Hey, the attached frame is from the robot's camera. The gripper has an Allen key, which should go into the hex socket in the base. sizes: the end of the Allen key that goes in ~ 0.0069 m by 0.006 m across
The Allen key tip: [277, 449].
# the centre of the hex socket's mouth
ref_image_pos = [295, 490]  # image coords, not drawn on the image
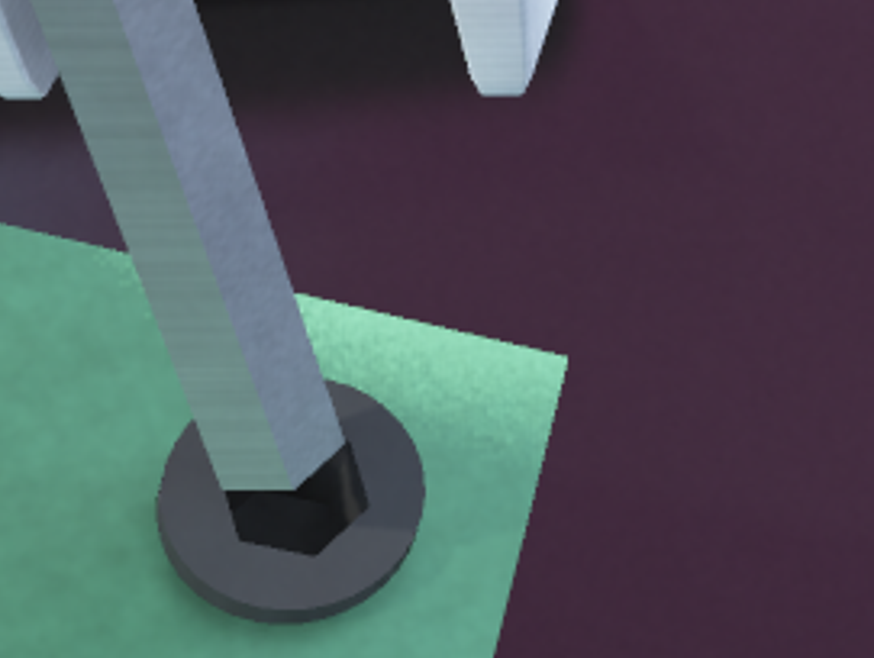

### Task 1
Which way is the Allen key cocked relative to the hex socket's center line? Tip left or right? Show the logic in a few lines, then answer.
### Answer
Tip at [277, 449]
20 mm back along its center line: [170, 156]
If it were straight, that would be at [328, 263]
The difference has a component of 184.4 px left
At about 23.61 px/mm, that's 184.4 / 23.61 = 7.8 mm
Its tail end leans asin(7.8 / 20) = 23° that way, so its tip points right
So: Right
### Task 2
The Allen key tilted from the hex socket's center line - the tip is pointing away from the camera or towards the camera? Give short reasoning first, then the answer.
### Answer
Tip at [277, 449]
20 mm back along its center line: [170, 156]
If it were straight, that would be at [328, 263]
The difference has a component of 94.4 px away from the camera
At about 19.95 px/mm, that's 94.4 / 19.95 = 4.7 mm
Its tail end leans asin(4.7 / 20) = 14° that way, so its tip points towards the camera
So: Towards
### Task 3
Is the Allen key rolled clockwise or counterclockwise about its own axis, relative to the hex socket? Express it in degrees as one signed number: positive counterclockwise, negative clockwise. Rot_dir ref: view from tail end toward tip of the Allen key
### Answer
0
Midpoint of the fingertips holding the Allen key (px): [279, 57]
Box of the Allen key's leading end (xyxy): [219, 409, 335, 489]
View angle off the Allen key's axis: 45°
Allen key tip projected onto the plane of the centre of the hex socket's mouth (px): [268, 482]
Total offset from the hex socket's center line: 1.4 mm
